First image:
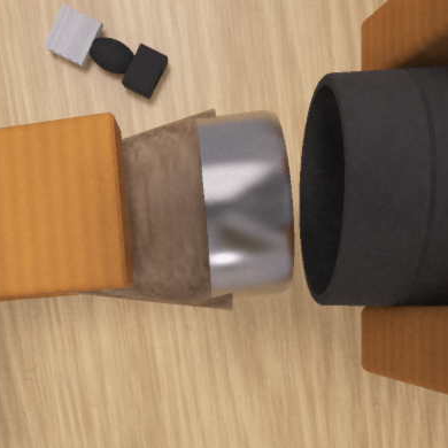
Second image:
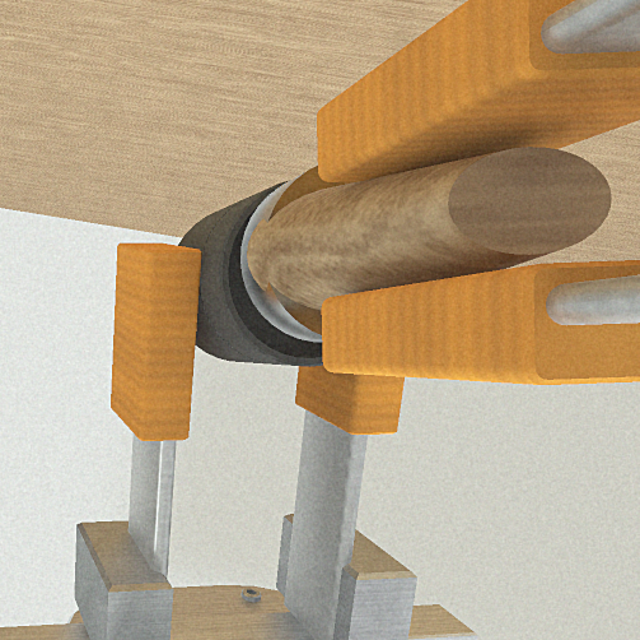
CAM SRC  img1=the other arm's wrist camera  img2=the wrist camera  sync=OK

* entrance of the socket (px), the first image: (318, 192)
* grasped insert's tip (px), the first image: (278, 203)
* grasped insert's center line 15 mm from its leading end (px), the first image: (179, 214)
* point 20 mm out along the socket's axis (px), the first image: (182, 195)
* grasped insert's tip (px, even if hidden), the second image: (321, 259)
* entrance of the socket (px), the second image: (311, 272)
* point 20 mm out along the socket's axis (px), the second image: (383, 259)
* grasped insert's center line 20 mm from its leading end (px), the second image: (387, 240)
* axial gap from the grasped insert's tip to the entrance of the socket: 5.5 mm
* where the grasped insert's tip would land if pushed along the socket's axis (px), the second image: (303, 262)
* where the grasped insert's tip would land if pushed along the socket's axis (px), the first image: (316, 202)

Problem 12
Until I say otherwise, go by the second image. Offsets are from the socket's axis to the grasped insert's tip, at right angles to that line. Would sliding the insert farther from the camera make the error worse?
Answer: No

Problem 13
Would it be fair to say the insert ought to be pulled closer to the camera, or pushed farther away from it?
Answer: pushed

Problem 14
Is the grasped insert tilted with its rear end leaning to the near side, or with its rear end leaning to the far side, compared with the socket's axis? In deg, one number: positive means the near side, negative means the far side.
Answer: 5

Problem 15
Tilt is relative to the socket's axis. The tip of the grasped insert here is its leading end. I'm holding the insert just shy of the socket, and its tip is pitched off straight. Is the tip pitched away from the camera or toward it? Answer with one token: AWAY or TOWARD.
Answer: AWAY

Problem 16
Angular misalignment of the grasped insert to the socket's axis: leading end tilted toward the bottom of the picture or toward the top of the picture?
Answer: down

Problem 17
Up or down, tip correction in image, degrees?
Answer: Up 2°

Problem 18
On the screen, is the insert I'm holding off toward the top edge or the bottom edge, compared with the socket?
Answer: top

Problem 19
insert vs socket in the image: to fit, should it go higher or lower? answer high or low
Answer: low

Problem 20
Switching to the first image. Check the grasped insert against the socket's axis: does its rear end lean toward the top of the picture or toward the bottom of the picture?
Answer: down

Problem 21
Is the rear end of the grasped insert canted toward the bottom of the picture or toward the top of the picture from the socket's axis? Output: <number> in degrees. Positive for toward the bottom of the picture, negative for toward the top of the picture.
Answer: 5

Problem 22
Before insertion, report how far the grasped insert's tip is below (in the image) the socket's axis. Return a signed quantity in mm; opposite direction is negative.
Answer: 1.6

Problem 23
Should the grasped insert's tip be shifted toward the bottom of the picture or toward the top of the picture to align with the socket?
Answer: up

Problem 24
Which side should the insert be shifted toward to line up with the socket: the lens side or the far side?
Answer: the lens side

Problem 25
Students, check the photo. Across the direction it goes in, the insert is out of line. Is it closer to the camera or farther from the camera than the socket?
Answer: Farther
